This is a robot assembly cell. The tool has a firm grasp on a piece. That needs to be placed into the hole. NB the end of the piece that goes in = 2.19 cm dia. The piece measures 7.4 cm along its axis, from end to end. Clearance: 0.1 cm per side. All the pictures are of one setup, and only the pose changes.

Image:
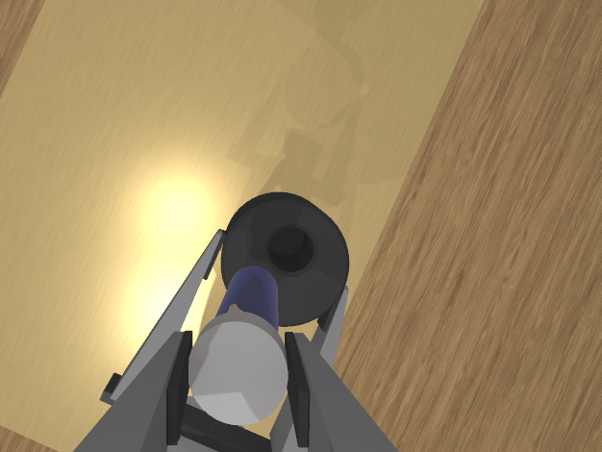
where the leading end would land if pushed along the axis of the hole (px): (251, 270)

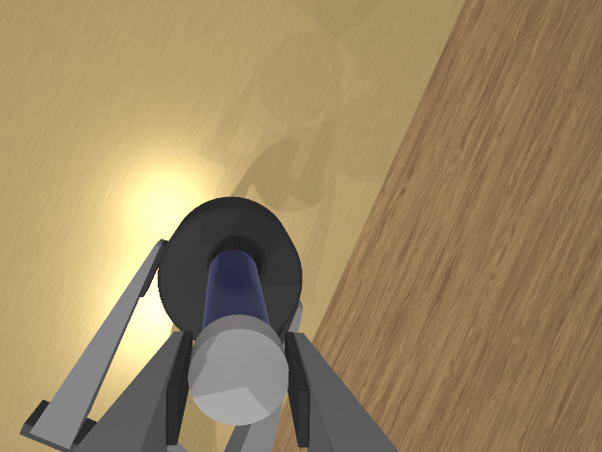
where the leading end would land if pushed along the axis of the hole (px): (233, 270)

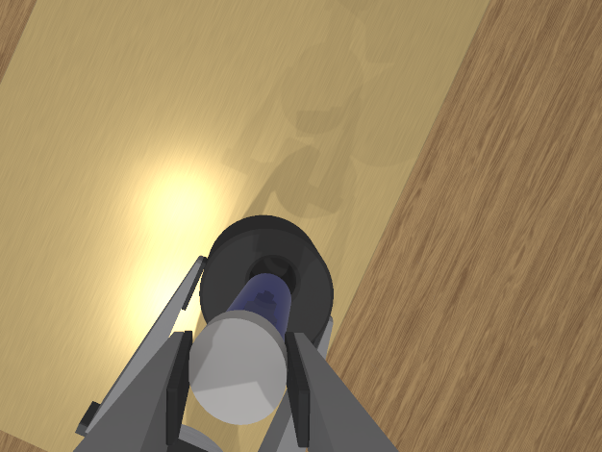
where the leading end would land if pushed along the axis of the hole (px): (265, 282)
